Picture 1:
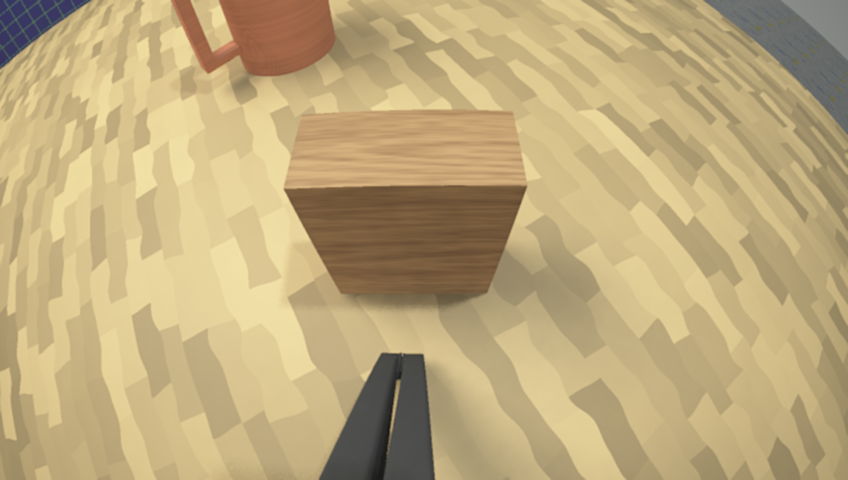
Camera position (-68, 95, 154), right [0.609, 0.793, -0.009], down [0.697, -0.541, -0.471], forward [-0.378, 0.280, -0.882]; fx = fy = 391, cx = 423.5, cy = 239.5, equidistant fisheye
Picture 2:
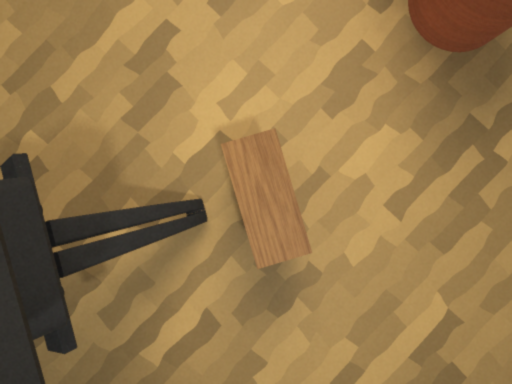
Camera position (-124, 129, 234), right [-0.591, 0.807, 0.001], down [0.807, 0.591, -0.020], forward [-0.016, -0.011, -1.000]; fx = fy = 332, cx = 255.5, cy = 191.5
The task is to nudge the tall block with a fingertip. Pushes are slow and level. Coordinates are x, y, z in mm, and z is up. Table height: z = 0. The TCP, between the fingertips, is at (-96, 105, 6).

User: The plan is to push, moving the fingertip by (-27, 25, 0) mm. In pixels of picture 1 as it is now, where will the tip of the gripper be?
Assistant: (412, 268)

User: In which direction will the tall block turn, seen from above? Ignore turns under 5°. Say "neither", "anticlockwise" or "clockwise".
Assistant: neither
